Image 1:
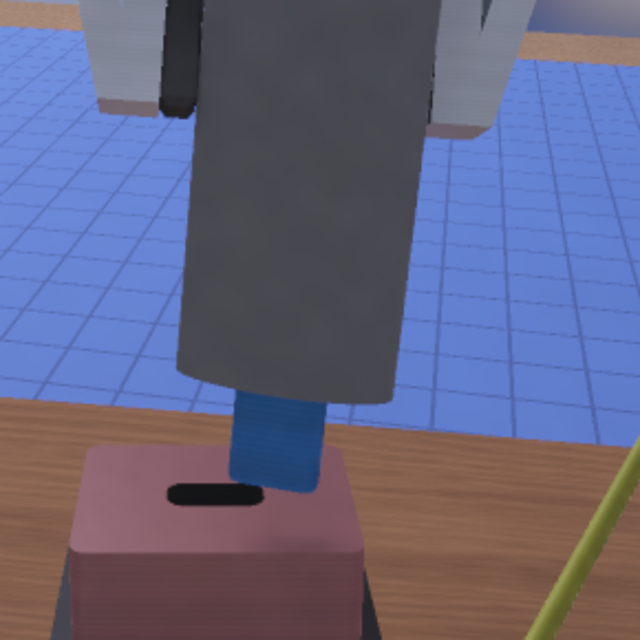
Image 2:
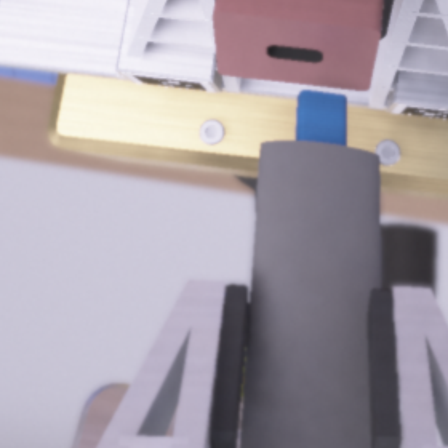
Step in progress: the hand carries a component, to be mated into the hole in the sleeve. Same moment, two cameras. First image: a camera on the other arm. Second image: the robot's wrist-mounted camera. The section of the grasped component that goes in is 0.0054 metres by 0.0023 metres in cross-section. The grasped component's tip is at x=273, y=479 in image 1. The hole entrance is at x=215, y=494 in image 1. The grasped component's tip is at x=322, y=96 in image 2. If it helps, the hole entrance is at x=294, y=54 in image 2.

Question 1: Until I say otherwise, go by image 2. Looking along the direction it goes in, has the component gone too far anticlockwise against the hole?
No
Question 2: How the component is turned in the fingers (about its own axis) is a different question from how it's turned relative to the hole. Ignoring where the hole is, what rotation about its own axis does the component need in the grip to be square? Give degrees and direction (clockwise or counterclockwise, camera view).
12° counterclockwise
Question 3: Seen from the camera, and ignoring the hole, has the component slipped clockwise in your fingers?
Yes
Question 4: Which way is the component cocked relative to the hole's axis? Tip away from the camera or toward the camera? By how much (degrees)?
0 degrees
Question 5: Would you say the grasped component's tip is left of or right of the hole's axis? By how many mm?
3.5 mm right
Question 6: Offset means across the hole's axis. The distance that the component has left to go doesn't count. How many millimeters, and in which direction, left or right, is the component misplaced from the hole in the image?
3.5 mm, right
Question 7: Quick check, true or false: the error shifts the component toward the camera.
False
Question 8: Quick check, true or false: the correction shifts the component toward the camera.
True
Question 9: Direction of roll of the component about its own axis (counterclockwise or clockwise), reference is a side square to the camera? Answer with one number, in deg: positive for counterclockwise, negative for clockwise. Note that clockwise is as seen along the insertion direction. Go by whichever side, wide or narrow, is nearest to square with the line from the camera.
-13
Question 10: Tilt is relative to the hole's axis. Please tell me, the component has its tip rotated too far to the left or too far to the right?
Too far to the left.
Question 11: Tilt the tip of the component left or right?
Right
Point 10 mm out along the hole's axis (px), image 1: x=215, y=346
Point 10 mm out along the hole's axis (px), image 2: x=283, y=141
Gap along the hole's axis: 2.8 mm
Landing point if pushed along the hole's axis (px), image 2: x=324, y=72
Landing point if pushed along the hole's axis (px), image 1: x=272, y=522
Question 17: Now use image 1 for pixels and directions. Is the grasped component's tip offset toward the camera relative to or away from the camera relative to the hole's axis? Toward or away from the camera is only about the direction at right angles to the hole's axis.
Toward
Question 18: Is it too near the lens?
Yes
